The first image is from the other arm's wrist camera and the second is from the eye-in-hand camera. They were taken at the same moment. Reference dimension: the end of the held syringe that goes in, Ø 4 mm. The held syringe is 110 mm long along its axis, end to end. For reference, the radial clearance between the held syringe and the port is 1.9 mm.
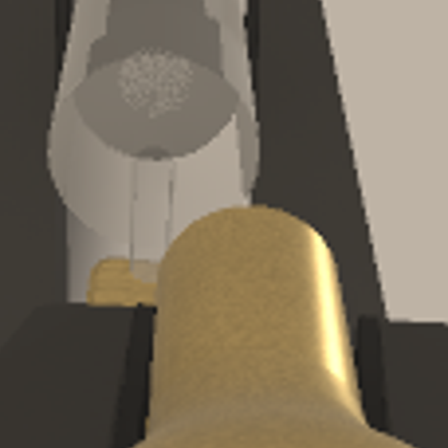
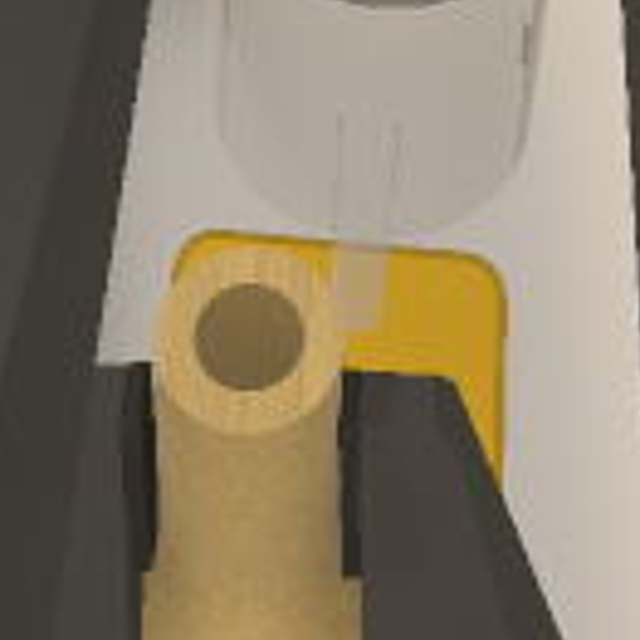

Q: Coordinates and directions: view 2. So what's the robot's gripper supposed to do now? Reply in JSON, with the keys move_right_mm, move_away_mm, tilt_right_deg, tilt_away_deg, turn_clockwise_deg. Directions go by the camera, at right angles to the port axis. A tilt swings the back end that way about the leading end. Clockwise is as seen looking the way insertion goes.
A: {"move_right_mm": -7.3, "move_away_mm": 2.8, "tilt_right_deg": -1, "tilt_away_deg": 0, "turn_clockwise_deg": 0}
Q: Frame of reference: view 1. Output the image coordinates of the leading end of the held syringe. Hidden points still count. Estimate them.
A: (149, 265)
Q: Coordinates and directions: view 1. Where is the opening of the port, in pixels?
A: (247, 287)
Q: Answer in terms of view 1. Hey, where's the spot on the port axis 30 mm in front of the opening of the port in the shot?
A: (237, 131)
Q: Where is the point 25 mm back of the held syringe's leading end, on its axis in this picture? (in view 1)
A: (154, 139)
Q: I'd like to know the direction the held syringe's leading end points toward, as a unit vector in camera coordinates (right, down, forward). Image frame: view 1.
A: [0.01, 0.36, -0.93]
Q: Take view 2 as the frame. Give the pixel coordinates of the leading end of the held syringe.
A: (356, 309)
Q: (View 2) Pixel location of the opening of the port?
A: (249, 336)
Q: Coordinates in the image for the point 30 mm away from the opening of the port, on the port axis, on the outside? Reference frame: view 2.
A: (250, 49)
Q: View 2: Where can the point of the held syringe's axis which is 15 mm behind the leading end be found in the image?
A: (366, 163)
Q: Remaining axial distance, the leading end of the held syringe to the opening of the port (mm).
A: 7.9 mm
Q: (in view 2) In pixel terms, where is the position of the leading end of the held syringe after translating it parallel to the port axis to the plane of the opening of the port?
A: (352, 378)
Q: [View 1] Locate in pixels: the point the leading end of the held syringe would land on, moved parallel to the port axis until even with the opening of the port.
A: (146, 314)
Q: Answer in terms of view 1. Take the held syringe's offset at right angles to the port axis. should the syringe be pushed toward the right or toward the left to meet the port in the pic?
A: toward the right
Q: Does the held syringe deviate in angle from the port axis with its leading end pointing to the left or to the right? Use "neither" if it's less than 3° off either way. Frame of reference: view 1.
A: neither
